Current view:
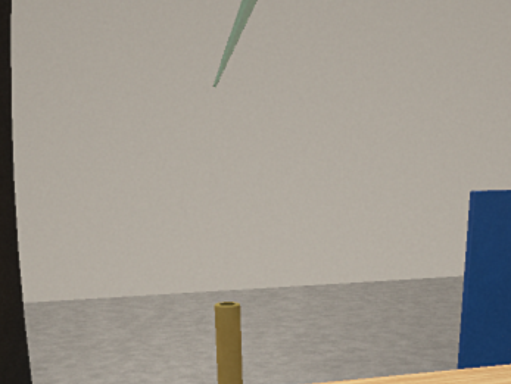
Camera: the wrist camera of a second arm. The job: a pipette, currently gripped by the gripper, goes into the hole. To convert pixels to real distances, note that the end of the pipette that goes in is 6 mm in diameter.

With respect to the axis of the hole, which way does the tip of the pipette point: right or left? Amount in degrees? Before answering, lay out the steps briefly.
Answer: Tip at [214, 86]
20 mm back along its center line: [236, 31]
If it were straight, that would be at [212, 25]
The difference has a component of 24.1 px right
At about 2.8 px/mm, that's 24.1 / 2.8 = 8.6 mm
Its upper end leans asin(8.6 / 20) = 25° that way, so its tip points left
Answer: Left, 25°

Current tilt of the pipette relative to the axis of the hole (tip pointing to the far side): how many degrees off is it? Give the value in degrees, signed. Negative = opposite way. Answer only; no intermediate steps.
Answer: 15

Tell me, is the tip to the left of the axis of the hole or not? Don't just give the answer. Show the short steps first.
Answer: Tip at [214, 86], hole at [227, 303]
Gap along the axis ≈ 80.8 mm
Pushed straight in, it lands at [222, 304]
Its miss has a component of 4.6 px left
Scale that way ≈ 2.47 px/mm
Offset = 4.6 / 2.47 = 1.9 mm
Answer: Yes

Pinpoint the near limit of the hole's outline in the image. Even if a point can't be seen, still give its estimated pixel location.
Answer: [227, 305]

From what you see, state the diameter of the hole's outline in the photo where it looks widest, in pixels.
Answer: 16 px

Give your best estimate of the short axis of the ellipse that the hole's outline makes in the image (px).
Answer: 3 px

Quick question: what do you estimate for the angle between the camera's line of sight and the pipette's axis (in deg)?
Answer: 80°

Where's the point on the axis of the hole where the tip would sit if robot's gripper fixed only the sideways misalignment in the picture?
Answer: [219, 86]

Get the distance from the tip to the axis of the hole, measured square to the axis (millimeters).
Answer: 1.9 mm
